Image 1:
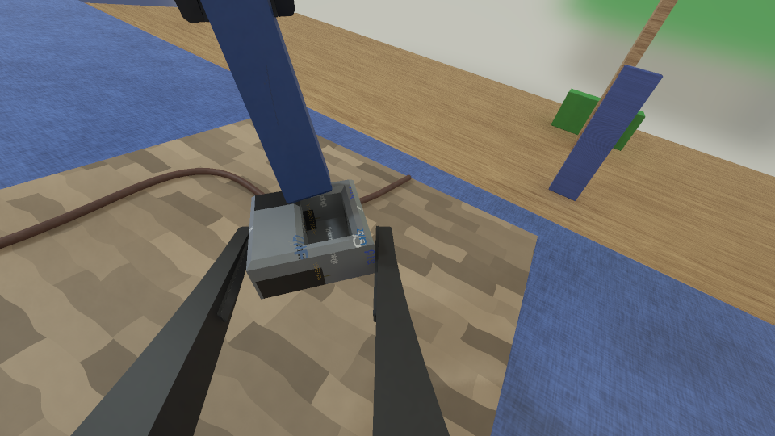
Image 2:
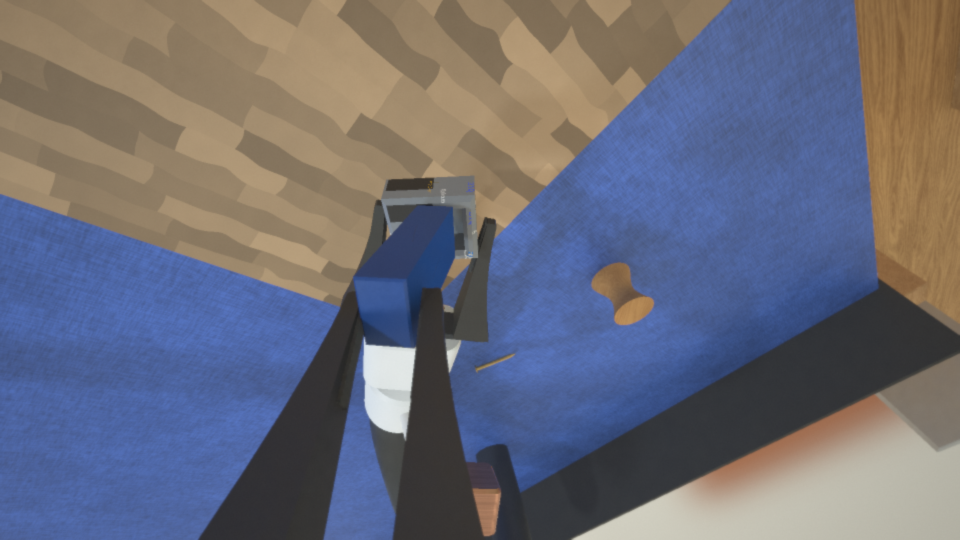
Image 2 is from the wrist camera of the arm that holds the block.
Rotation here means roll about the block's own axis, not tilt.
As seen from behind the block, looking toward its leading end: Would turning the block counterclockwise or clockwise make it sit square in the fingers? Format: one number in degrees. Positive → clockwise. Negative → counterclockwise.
-1
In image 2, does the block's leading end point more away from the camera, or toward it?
away
